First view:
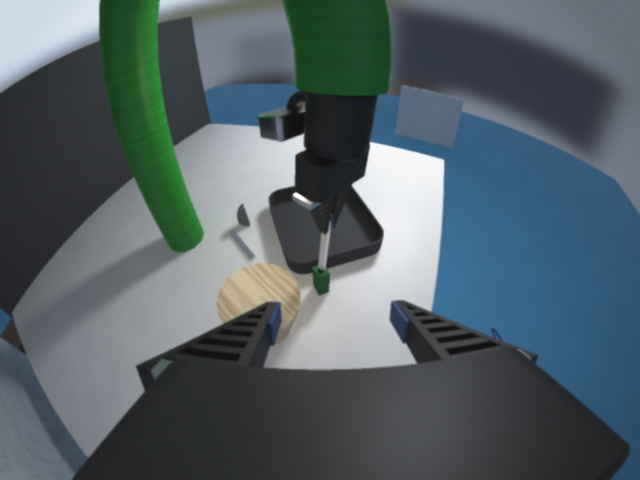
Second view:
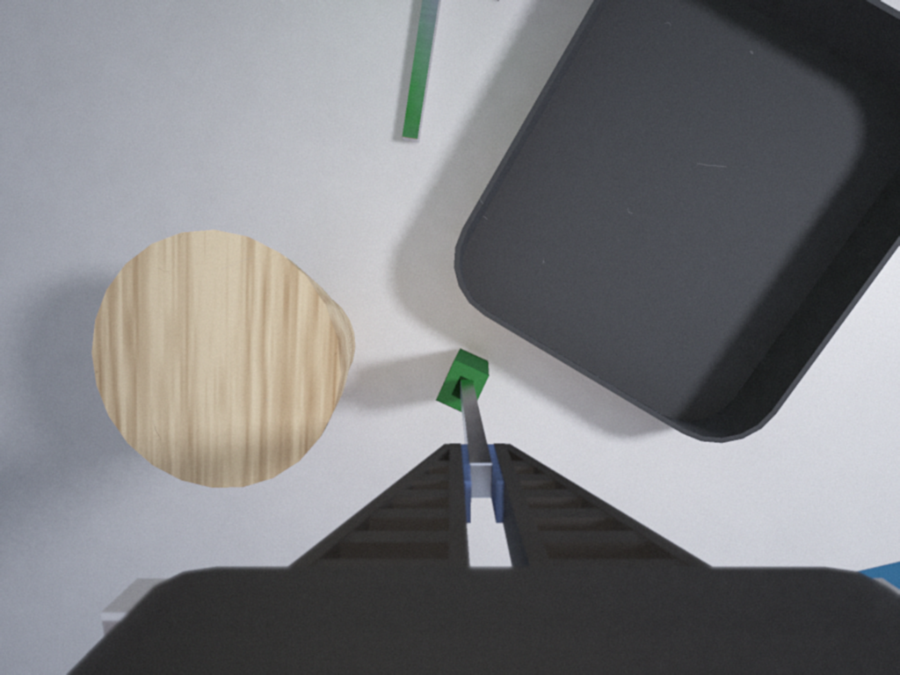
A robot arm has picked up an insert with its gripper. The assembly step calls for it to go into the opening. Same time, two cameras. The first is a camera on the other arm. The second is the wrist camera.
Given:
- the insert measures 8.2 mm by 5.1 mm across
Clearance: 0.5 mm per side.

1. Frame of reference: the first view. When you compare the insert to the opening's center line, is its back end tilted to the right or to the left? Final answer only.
Right
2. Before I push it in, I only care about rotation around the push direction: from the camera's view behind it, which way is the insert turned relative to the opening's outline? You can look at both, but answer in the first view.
Counterclockwise
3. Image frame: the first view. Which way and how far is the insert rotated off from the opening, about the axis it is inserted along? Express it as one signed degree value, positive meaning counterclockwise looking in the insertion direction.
+24°
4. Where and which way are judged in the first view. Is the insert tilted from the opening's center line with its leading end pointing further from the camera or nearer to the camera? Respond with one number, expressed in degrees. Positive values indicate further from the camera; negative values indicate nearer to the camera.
-2
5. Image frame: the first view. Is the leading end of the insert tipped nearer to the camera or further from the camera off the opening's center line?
Nearer
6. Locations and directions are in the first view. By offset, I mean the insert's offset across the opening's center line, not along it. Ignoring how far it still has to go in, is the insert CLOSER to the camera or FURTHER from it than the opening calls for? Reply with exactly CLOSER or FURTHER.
FURTHER
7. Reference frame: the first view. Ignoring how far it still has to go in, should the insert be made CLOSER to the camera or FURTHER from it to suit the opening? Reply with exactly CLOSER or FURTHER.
CLOSER
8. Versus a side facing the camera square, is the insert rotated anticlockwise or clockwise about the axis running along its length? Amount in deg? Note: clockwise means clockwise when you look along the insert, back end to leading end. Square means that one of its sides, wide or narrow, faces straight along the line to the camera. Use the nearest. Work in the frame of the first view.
Can't tell exactly from this view: probably between 65° clockwise and 18° clockwise. A closer look or another angle would help.
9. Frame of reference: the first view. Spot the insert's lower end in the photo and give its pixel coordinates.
(321, 268)
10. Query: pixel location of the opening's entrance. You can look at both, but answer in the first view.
(320, 270)
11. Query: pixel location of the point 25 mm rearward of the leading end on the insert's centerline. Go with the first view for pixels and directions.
(323, 256)
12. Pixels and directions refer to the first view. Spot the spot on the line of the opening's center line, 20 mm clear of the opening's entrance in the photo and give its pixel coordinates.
(320, 261)
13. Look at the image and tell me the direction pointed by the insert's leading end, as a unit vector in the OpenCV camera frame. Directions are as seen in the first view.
[-0.07, 0.70, 0.71]
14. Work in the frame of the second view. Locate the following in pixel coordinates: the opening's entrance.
(462, 388)
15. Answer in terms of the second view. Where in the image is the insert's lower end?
(466, 389)
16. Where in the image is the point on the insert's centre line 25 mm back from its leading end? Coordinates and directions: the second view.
(469, 405)
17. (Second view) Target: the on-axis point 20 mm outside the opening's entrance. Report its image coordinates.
(459, 399)
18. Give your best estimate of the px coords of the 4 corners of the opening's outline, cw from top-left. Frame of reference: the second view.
(460, 375), (472, 381), (464, 400), (451, 394)
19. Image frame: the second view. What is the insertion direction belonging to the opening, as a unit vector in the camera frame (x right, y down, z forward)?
[0.08, -0.10, 0.99]
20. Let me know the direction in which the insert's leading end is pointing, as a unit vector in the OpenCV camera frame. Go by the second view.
[0.00, -0.14, 0.99]
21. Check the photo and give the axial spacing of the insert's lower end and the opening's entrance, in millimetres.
2 mm
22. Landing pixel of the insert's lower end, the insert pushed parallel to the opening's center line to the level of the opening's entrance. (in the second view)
(466, 388)
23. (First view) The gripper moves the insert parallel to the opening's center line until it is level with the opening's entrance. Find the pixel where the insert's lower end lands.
(321, 269)
